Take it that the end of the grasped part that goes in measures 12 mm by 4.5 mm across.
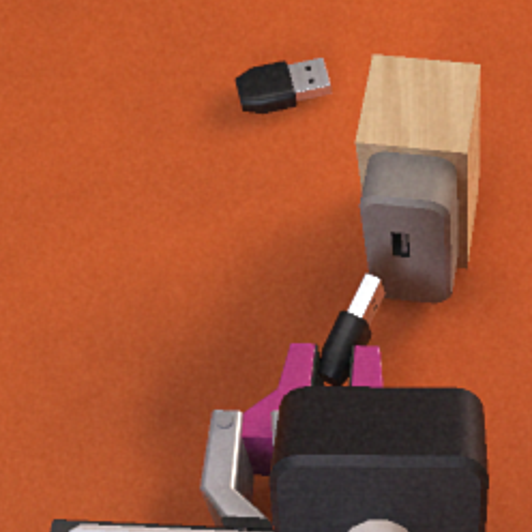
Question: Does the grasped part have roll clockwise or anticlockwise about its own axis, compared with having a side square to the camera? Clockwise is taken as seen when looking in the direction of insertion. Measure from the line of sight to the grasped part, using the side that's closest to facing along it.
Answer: Anticlockwise

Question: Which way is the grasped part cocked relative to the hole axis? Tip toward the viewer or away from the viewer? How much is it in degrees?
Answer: Toward, 14°

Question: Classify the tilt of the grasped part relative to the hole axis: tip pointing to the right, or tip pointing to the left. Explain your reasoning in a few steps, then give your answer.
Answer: Tip at (375, 283)
20 mm back along its center line: (344, 348)
If it were straight, that would be at (364, 348)
The difference has a component of 19.9 px to the left
At about 3.78 px/mm, that's 19.9 / 3.78 = 5.3 mm
Its tail end leans asin(5.3 / 20) = 15° that way, so its tip points to the right
=> Right

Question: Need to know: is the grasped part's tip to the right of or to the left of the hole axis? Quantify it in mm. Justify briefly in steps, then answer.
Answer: Tip at (375, 283), hole at (400, 245)
Gap along the axis ≈ 12.6 mm
Pushed straight in, it lands at (382, 243)
Its miss has a component of 17.7 px to the left
Scale that way ≈ 3.65 px/mm
Offset = 17.7 / 3.65 = 4.8 mm
=> Left, 4.8 mm

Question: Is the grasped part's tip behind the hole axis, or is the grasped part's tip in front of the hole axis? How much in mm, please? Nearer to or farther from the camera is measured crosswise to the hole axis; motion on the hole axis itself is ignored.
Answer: Behind, 1.0 mm

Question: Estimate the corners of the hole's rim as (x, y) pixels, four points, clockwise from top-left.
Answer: (390, 231), (408, 233), (410, 257), (393, 256)

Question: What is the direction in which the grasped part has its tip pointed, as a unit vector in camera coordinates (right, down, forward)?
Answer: [0.41, -0.89, 0.20]
